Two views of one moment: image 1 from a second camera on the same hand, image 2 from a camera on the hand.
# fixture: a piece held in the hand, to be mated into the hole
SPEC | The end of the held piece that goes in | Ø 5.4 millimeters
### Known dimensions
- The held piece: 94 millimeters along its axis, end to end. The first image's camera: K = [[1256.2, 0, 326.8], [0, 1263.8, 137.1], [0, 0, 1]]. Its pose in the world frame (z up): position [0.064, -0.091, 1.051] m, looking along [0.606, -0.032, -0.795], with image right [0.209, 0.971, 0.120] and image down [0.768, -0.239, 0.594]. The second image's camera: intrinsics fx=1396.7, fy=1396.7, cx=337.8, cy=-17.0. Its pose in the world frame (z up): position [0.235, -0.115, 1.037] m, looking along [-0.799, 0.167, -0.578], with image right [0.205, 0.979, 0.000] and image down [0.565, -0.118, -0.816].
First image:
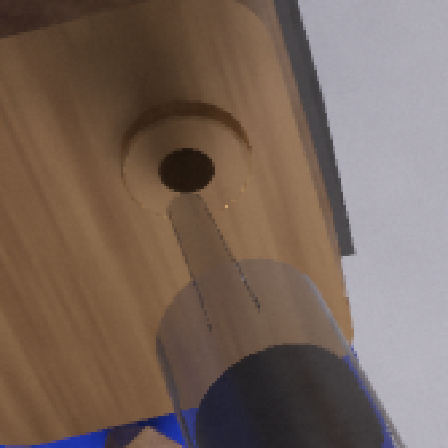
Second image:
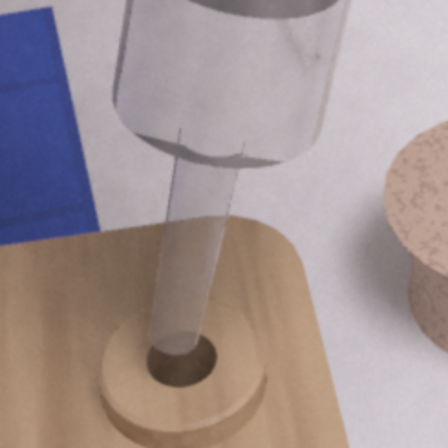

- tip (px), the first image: [186, 208]
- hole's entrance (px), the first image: [186, 171]
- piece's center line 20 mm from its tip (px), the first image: [231, 309]
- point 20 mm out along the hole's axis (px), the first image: [192, 292]
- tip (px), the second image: [173, 337]
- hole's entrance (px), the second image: [181, 358]
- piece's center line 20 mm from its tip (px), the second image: [210, 148]
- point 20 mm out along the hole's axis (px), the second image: [165, 196]
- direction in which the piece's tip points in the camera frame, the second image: [-0.20, 0.87, 0.44]
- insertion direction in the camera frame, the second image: [0.00, 0.82, 0.58]
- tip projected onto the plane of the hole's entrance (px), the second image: [176, 373]
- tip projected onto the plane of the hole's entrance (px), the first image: [185, 182]

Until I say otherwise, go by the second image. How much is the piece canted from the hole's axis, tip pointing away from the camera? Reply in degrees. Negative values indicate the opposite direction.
-6.3

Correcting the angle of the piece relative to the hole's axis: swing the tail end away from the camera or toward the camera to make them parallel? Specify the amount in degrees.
toward, 6.3 deg

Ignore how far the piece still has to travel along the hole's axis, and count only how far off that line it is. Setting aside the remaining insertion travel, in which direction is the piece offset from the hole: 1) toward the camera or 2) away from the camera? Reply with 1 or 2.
1

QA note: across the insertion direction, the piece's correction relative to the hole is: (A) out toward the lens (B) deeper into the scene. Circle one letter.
B

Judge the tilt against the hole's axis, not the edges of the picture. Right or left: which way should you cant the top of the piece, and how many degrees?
Left, 12.8 degrees

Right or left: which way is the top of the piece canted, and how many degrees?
Right, 12.8 degrees

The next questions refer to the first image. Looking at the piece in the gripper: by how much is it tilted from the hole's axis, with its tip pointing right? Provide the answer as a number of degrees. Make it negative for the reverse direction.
-11.3

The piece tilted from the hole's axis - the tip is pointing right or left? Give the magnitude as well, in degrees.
left, 11.3 deg

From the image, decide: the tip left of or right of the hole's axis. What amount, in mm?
left, 0.2 mm

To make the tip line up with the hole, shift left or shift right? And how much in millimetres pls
right, 0.2 mm
